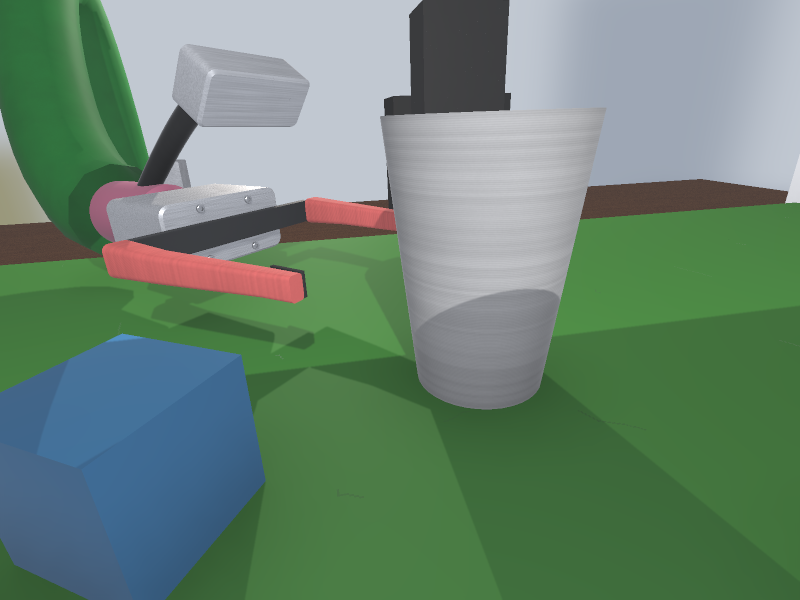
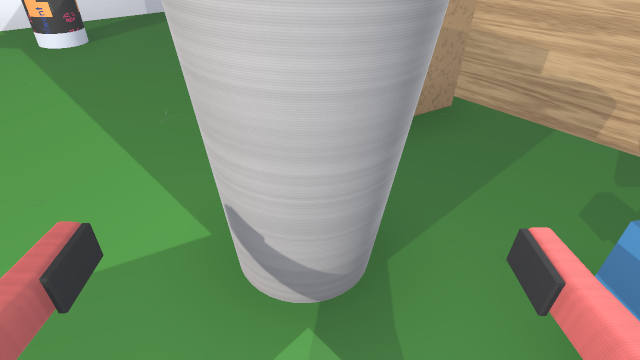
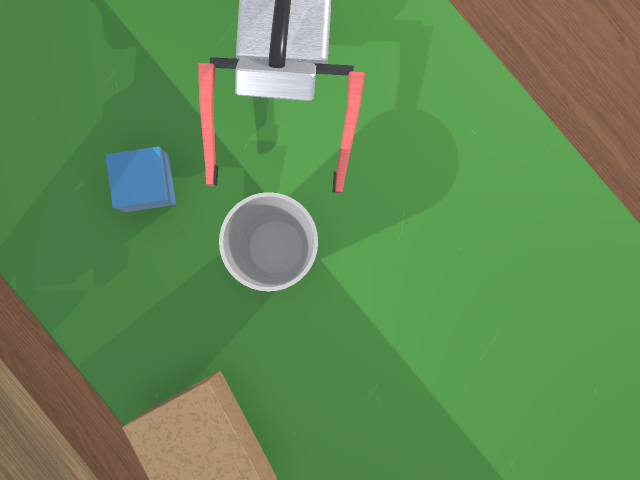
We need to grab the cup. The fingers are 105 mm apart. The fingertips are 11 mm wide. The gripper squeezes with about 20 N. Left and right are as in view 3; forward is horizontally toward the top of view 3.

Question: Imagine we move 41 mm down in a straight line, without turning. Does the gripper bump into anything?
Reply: Yes.
